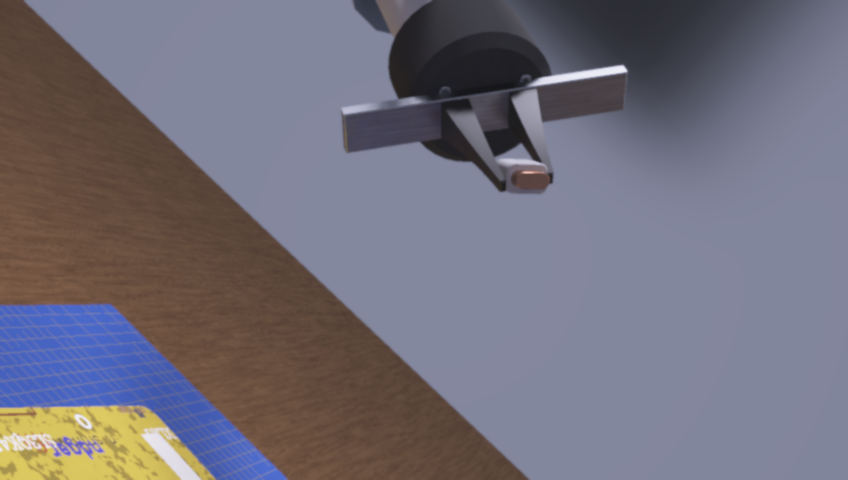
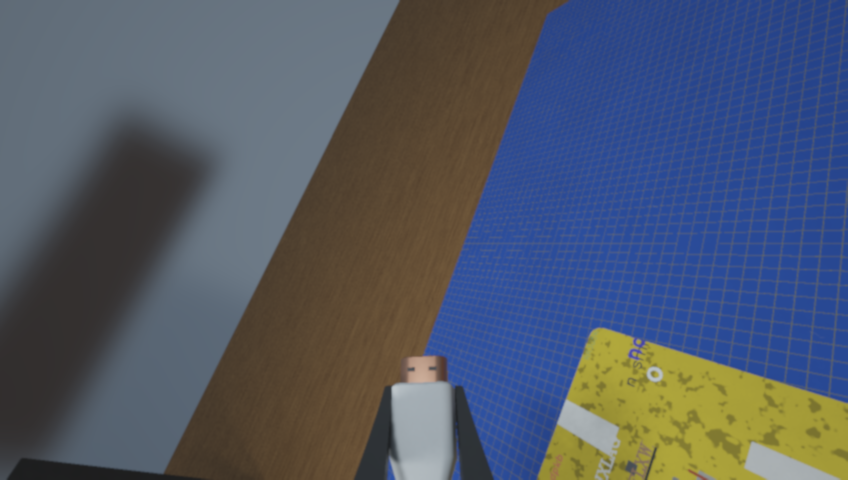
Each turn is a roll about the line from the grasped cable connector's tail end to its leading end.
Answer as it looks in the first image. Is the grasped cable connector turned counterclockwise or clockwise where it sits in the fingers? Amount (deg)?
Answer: clockwise, 11°
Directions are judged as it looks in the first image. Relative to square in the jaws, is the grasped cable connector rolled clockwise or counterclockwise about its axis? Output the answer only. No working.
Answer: clockwise
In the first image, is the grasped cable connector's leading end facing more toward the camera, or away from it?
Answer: toward
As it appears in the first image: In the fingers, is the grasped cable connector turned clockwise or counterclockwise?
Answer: clockwise
